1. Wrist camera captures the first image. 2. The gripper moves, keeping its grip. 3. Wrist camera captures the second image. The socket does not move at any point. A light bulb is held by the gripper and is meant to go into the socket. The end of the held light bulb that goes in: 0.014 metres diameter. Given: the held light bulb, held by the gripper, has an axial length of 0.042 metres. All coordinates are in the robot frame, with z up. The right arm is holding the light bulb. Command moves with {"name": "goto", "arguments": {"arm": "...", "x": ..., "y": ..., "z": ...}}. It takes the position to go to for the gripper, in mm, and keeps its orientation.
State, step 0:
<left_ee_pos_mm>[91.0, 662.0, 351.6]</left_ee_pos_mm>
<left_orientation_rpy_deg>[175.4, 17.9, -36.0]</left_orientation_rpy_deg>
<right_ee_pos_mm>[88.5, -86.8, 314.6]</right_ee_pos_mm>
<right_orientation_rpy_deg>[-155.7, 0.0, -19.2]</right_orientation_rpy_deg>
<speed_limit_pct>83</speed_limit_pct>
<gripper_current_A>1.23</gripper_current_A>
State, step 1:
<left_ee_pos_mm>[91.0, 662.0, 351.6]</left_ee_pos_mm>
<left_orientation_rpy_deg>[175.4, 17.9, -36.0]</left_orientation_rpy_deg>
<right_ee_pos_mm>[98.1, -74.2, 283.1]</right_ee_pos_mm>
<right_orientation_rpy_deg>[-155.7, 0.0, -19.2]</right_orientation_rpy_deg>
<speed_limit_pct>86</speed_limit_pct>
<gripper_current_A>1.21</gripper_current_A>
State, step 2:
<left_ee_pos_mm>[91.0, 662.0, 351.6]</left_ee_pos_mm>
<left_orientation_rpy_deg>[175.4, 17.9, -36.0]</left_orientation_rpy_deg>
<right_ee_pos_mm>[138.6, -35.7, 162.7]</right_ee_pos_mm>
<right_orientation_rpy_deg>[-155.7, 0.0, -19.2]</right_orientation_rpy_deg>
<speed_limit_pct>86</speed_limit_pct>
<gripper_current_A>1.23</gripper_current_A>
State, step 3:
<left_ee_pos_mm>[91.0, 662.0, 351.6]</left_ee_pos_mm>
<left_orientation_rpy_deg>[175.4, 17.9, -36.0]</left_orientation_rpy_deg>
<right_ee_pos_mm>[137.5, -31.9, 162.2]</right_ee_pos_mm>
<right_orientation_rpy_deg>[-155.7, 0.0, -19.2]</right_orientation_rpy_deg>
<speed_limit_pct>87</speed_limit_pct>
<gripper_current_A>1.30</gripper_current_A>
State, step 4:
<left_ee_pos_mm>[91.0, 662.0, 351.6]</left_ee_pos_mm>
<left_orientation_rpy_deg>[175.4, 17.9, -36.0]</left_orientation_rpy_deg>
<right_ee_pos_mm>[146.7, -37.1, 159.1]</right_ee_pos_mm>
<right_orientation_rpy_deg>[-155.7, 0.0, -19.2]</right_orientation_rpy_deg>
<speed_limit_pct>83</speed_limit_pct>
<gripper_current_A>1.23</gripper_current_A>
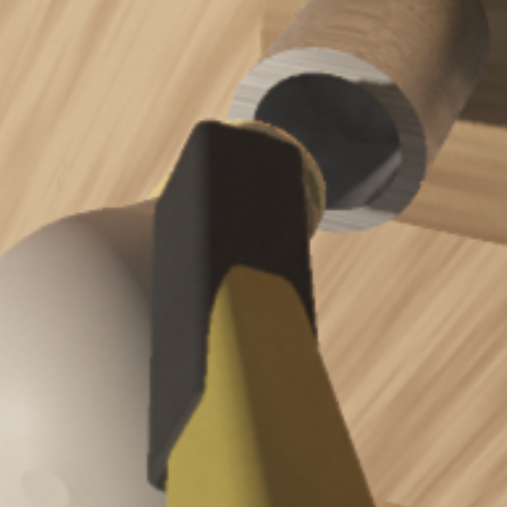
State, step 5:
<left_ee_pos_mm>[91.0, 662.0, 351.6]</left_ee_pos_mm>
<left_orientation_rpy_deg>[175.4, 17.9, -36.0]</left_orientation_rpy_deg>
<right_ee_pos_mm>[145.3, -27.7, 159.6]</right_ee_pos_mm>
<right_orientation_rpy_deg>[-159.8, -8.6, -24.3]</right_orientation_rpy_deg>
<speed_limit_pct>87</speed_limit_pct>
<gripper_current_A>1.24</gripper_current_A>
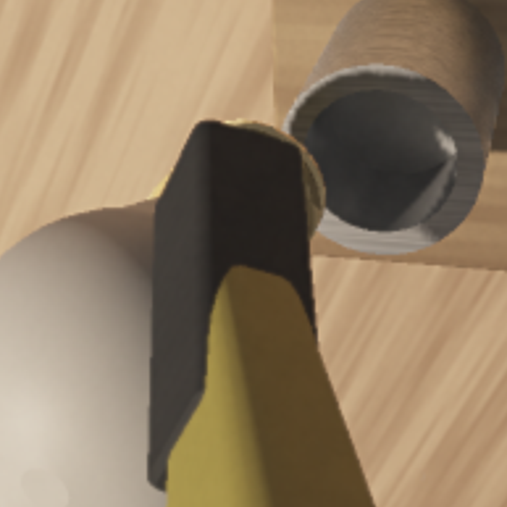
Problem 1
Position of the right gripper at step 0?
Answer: [88.5, -86.8, 314.6]
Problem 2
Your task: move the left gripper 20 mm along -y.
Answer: {"name": "goto", "arguments": {"arm": "left", "x": 91.0, "y": 642.0, "z": 351.6}}
